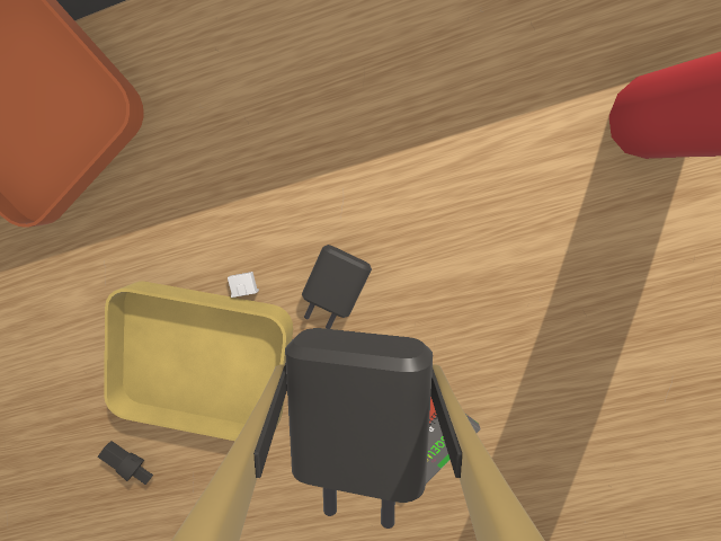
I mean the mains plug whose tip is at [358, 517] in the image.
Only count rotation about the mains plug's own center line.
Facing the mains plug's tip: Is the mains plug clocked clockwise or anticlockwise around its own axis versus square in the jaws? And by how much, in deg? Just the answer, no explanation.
14° anticlockwise
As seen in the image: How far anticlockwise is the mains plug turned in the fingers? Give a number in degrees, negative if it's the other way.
-14
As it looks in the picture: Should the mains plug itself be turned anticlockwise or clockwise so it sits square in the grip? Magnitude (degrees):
14° anticlockwise
